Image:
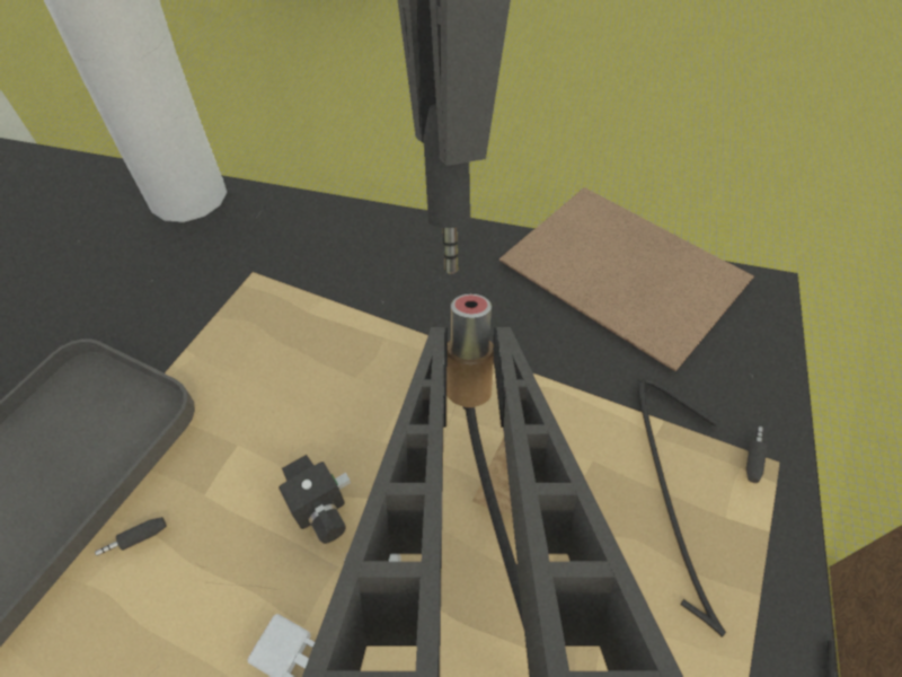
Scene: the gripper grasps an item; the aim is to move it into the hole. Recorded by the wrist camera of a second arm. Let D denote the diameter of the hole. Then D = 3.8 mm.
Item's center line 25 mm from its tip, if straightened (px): [451, 178]

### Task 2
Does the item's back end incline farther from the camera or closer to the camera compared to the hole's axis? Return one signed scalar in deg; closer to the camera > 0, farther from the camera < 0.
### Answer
-5

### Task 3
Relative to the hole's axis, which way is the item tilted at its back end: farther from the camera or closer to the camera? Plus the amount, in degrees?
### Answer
Farther, 5°
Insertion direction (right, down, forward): [0.00, 0.79, 0.61]
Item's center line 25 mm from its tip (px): [447, 175]
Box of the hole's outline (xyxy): [464, 300, 478, 308]
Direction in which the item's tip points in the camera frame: [0.04, 0.84, 0.54]

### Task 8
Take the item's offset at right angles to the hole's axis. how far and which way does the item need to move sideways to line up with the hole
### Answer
5.3 mm right

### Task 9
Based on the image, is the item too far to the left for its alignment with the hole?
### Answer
Yes

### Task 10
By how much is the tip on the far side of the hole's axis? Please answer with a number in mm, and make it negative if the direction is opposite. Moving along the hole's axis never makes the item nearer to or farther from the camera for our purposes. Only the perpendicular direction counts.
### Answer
-2.4

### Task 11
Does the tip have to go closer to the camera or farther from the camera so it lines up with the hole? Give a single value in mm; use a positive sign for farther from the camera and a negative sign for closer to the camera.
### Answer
2.4
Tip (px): [451, 271]
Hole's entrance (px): [471, 304]
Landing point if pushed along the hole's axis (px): [451, 309]
